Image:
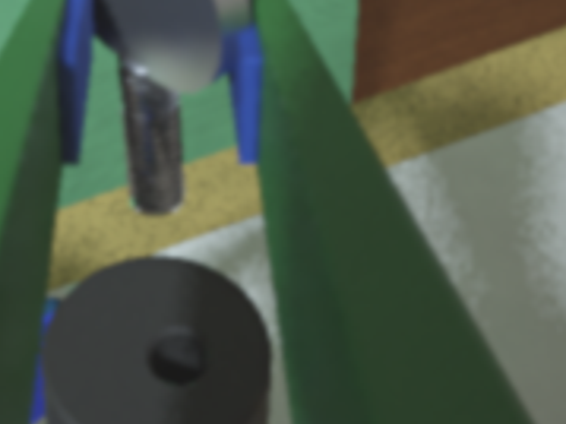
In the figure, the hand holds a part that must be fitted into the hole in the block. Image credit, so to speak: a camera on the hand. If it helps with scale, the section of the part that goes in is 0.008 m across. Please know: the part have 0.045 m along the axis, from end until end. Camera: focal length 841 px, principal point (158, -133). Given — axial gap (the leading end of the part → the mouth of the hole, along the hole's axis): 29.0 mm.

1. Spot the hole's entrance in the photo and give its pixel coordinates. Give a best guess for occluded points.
(179, 354)
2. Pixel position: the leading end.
(157, 197)
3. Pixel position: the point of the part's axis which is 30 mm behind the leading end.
(143, 5)
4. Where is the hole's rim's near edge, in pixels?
(179, 381)
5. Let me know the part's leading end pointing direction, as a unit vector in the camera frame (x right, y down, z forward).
[0.05, 0.93, 0.36]
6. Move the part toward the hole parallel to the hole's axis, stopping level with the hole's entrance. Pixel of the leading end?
(158, 351)
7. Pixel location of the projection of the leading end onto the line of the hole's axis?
(179, 199)
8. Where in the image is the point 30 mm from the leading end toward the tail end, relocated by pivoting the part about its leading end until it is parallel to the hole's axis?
(155, 4)
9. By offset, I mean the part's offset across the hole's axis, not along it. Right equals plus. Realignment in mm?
3.1 mm
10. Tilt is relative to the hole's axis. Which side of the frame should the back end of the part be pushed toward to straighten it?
Right
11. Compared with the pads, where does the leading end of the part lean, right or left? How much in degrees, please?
Right, 3°
